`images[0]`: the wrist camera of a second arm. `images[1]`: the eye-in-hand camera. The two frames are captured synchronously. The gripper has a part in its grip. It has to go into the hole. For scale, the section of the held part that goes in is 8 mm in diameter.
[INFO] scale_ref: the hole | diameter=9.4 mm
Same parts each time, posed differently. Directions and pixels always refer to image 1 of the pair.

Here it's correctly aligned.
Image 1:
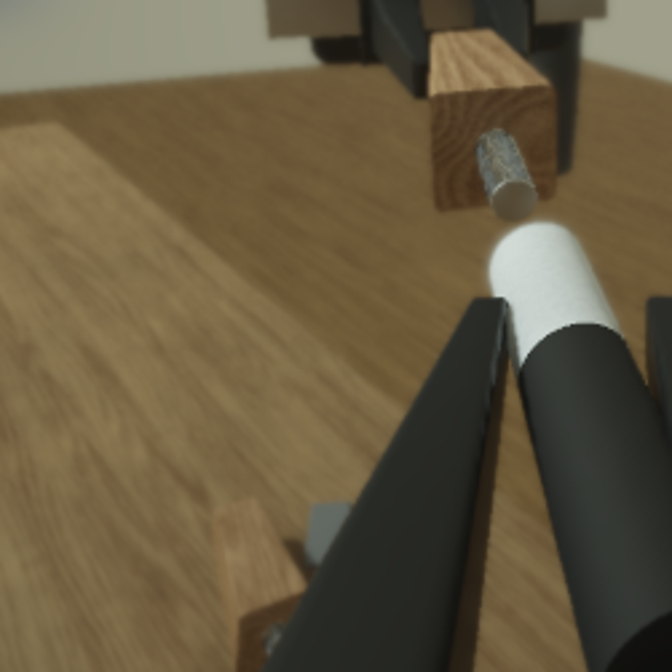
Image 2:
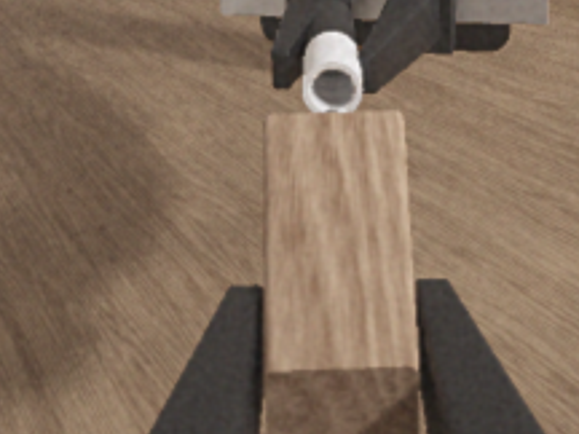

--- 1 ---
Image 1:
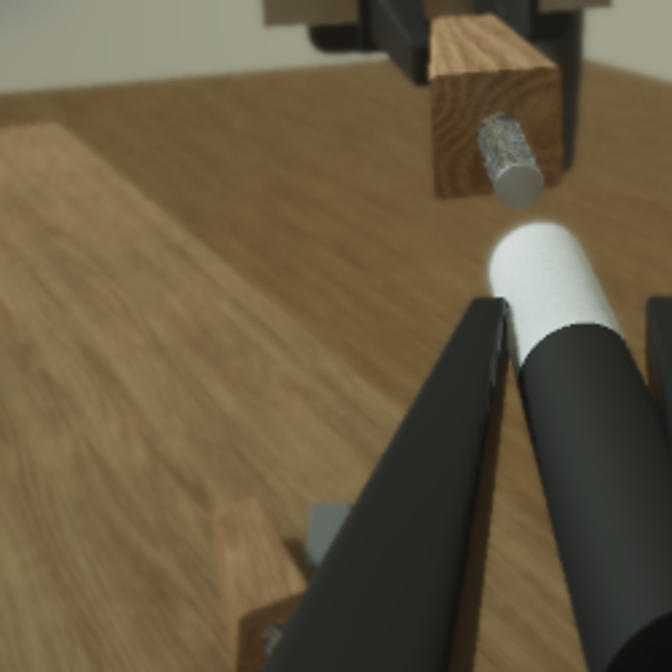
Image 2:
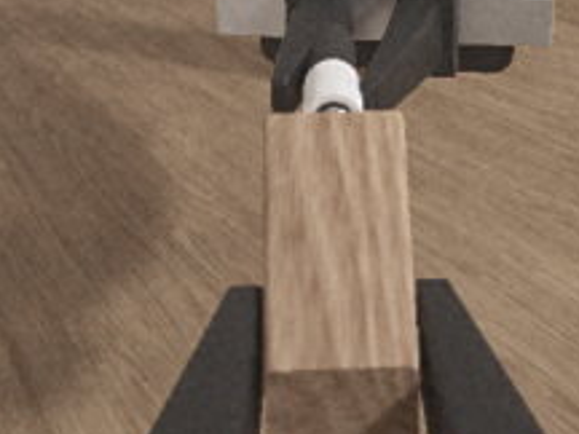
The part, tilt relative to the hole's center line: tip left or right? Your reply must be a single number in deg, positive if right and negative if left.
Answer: 0
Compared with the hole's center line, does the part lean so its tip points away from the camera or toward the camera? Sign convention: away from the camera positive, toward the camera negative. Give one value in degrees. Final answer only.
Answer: 0

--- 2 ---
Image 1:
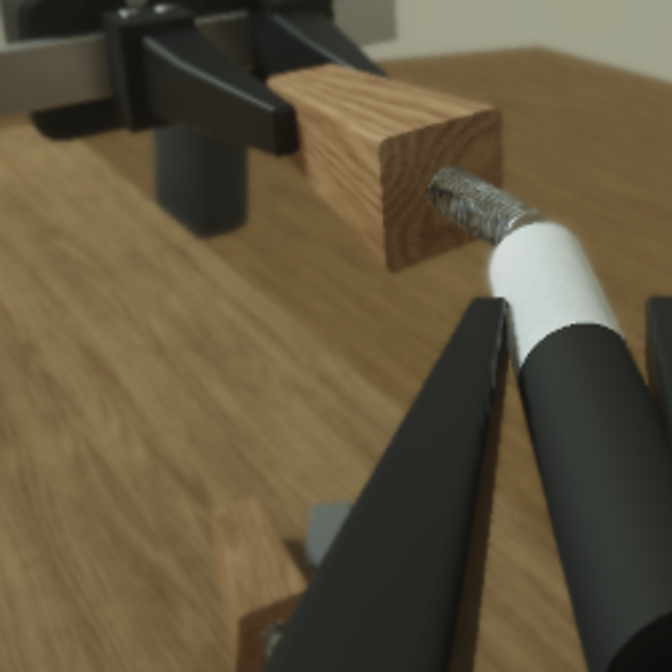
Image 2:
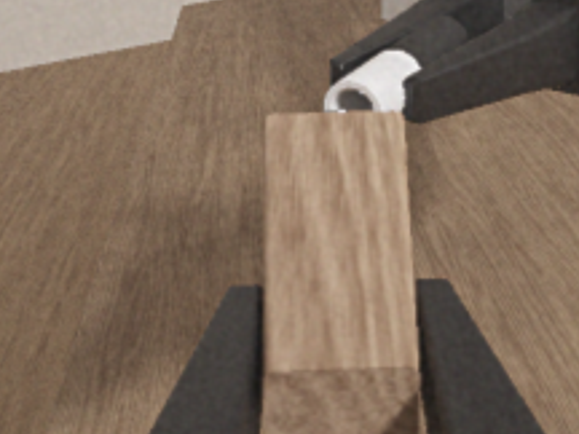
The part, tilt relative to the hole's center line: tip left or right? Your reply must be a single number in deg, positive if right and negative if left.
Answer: 26

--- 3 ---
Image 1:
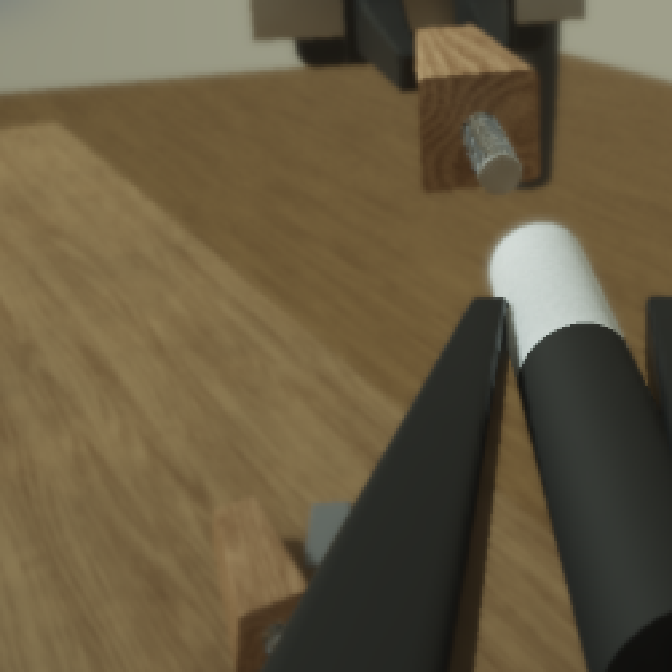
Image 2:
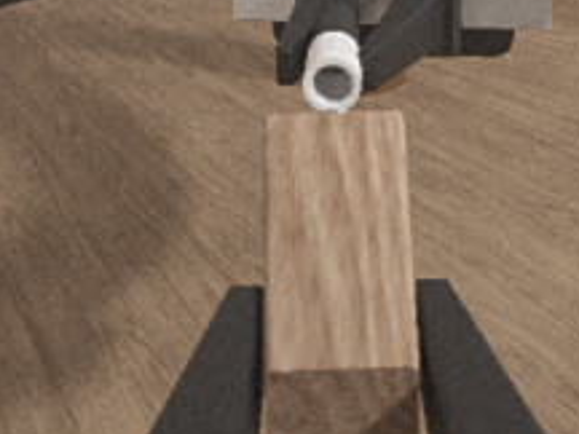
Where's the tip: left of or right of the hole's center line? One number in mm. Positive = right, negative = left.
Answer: -0.7
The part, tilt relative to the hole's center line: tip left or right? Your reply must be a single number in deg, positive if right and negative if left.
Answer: 2
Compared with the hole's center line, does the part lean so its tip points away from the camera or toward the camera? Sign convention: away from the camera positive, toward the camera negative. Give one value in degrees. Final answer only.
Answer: -1

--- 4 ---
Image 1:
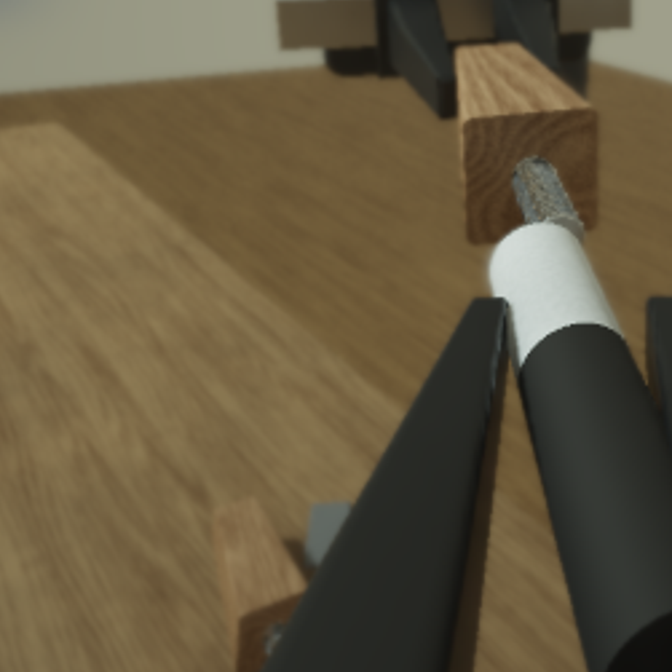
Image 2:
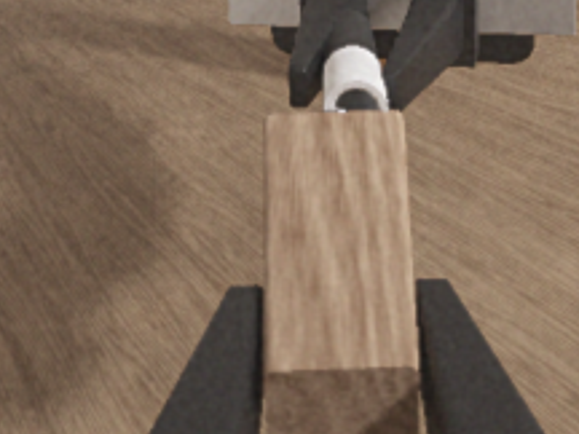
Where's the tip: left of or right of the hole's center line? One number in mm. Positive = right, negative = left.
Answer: 4.4
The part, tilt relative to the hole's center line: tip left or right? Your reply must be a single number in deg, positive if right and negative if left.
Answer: 0
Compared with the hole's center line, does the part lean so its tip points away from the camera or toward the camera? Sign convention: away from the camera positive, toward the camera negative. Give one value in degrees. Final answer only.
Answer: 0

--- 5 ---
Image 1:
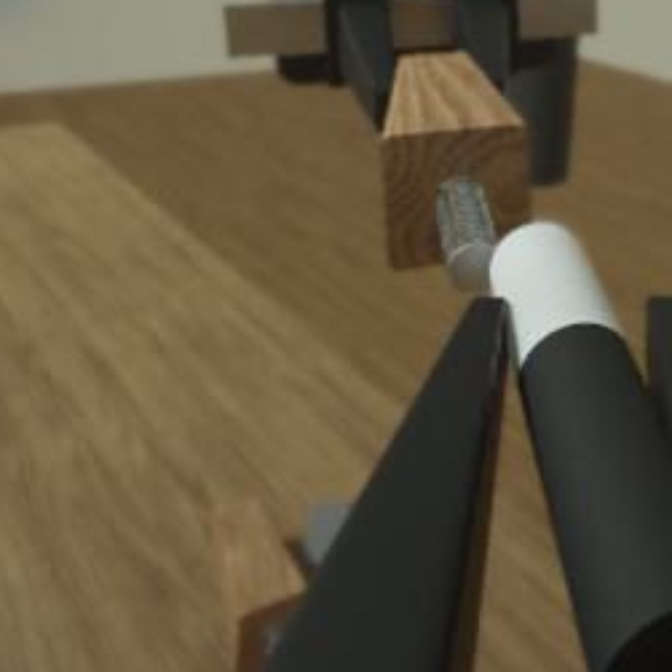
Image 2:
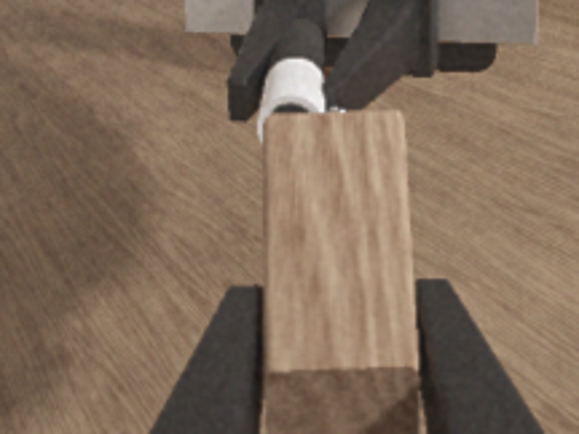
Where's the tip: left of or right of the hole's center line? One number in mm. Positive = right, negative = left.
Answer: -8.3
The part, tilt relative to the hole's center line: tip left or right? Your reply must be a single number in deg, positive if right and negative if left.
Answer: 0
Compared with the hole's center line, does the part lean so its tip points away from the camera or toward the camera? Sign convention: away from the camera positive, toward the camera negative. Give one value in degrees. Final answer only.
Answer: 0
